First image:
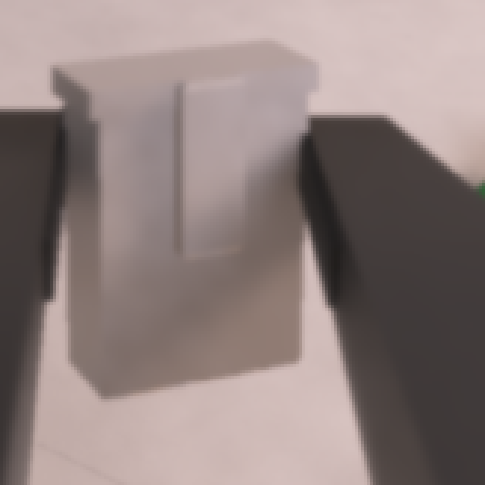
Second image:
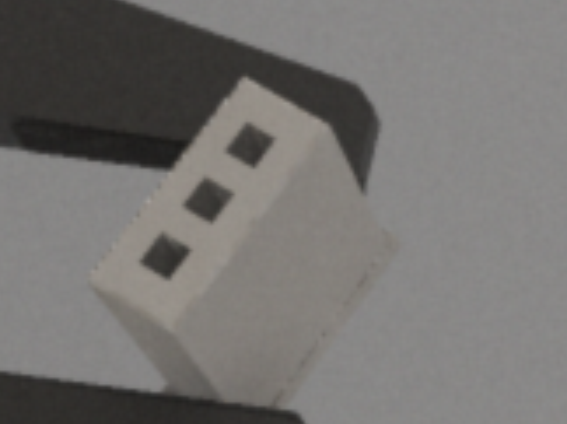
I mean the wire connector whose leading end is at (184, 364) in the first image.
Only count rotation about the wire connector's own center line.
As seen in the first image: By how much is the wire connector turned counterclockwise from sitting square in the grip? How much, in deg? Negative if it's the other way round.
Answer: 23
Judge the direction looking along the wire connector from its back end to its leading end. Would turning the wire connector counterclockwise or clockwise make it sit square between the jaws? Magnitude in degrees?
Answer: 23° clockwise
